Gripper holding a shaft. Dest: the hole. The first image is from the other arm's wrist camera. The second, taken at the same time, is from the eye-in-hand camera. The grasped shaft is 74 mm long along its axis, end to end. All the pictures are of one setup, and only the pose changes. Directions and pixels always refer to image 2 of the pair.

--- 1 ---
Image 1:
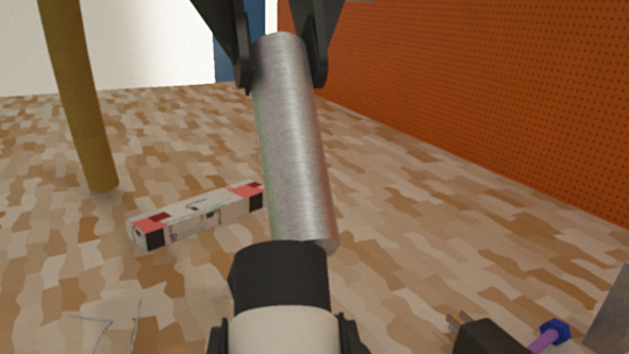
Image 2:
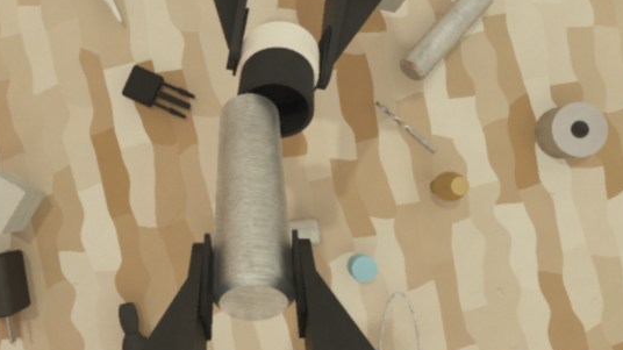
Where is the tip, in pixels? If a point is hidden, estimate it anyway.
[248, 114]

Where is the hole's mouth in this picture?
[274, 111]

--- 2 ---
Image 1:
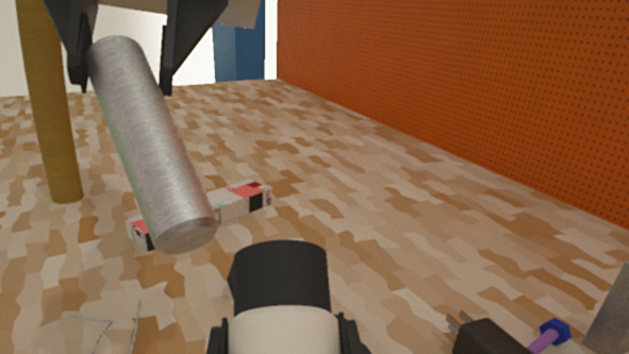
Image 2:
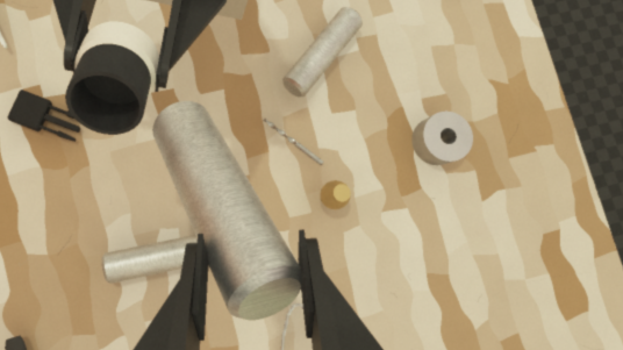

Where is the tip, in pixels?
[180, 123]

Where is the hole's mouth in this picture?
[105, 104]

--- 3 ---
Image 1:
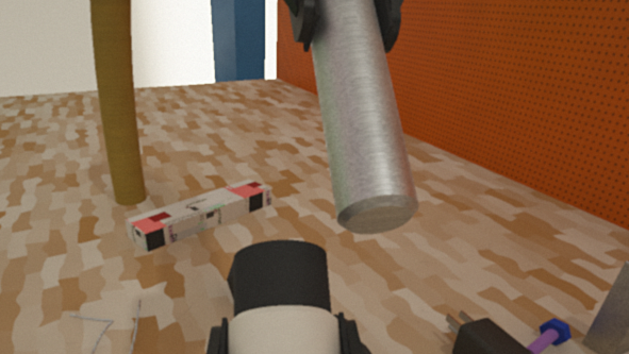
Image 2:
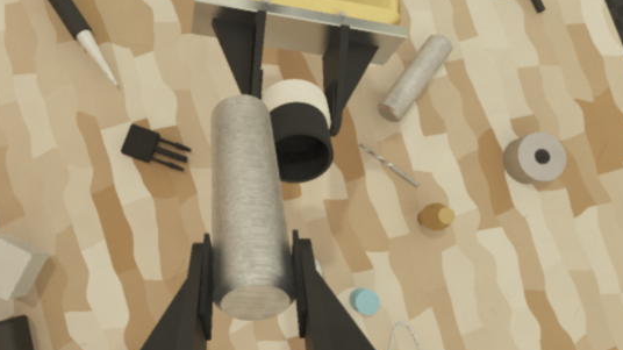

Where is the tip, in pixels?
[240, 115]

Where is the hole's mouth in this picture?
[297, 158]
